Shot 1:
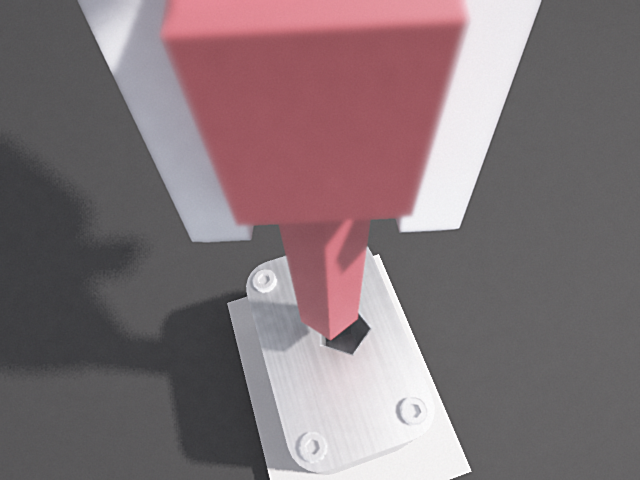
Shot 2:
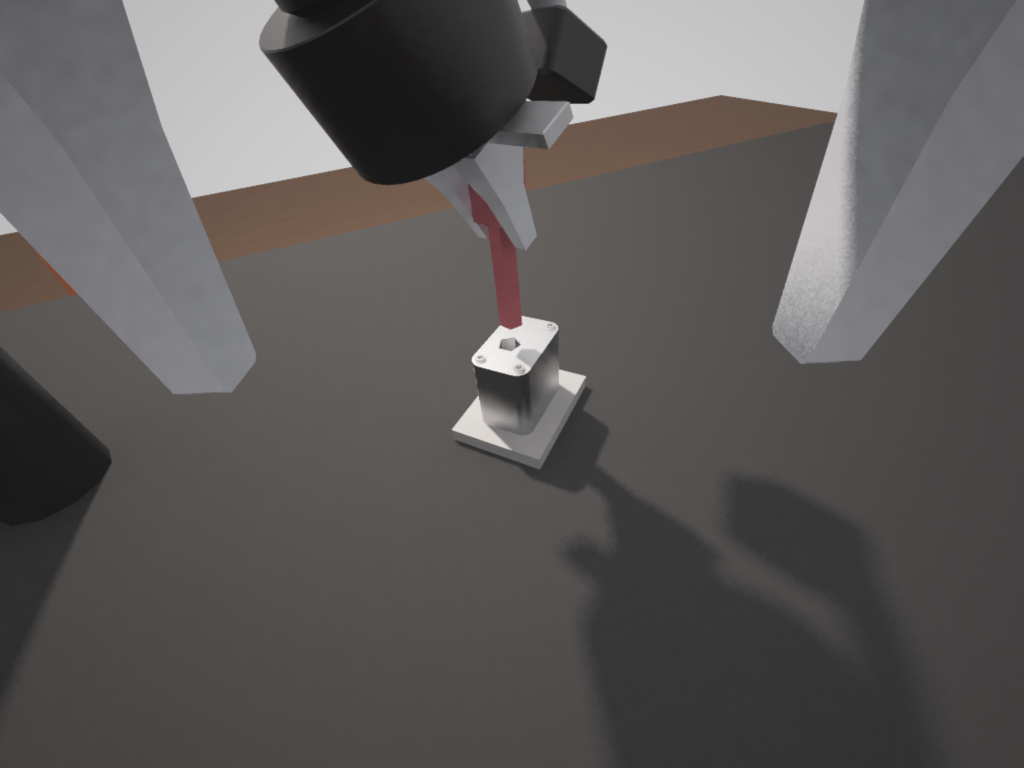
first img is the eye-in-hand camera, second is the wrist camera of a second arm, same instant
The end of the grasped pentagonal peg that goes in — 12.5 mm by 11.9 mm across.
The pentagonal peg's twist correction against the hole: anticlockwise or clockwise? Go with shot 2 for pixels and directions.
The twist correction is anticlockwise.
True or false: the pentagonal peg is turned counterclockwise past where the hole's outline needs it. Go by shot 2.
False
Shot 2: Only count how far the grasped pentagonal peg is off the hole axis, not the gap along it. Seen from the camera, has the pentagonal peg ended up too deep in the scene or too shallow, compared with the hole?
Too shallow
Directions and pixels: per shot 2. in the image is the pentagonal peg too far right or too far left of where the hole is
too far right
